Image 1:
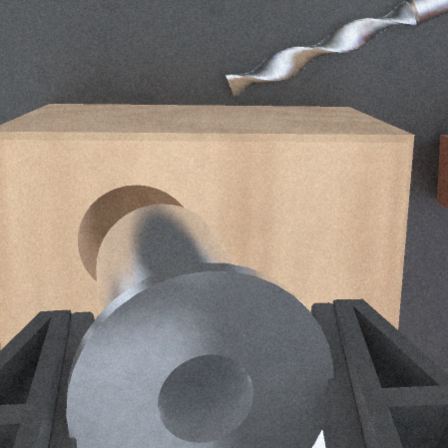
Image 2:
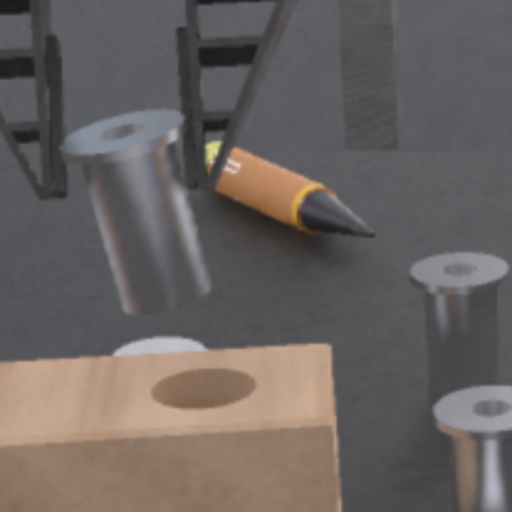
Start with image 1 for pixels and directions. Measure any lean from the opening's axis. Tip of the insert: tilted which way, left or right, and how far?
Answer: 10° to the left

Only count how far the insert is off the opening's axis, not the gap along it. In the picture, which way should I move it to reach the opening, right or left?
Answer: left

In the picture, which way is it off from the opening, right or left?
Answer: right

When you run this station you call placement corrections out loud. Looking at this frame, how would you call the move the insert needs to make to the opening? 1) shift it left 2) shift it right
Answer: 1

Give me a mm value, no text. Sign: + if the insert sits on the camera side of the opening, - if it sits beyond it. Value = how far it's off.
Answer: 5

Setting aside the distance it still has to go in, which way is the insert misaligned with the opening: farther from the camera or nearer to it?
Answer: Nearer

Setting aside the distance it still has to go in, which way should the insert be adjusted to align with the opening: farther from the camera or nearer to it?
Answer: Farther
